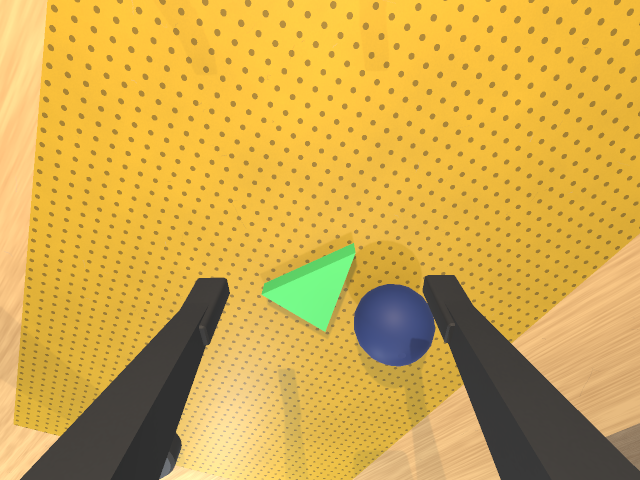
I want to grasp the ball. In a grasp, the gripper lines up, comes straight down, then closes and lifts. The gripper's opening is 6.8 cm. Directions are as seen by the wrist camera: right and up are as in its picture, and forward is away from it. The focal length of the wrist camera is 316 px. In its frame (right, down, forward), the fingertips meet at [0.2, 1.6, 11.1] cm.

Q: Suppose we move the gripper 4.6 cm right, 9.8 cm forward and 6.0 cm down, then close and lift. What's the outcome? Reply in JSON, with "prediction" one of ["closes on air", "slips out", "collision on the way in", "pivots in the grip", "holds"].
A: {"prediction": "slips out"}
